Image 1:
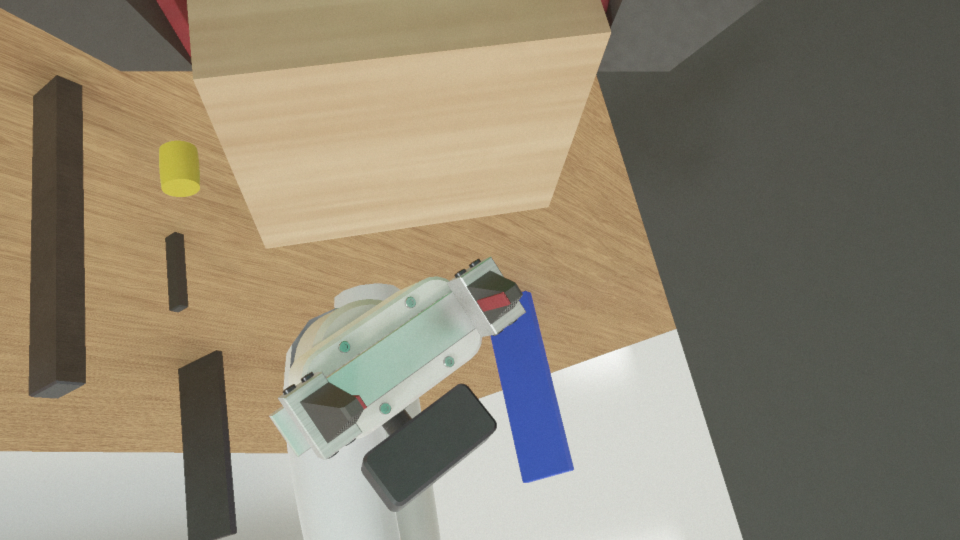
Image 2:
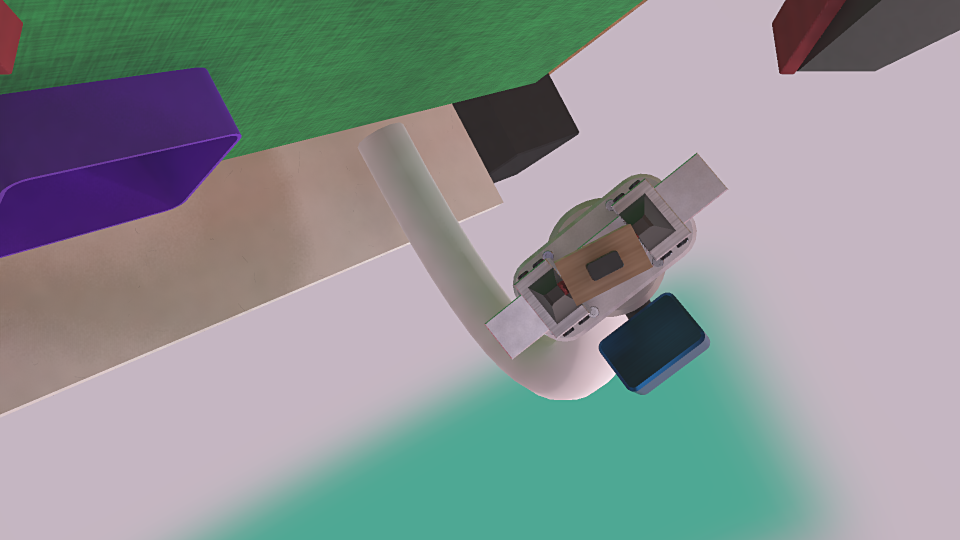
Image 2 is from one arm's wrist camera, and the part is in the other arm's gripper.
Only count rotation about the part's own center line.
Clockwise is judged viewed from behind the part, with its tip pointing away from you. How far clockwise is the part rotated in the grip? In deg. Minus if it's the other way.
-12
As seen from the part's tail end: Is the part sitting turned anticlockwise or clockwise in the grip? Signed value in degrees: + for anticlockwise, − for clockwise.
12
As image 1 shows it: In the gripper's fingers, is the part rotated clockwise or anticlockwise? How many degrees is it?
anticlockwise, 12 deg
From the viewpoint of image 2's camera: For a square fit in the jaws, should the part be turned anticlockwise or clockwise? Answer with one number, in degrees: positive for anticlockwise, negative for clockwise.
12
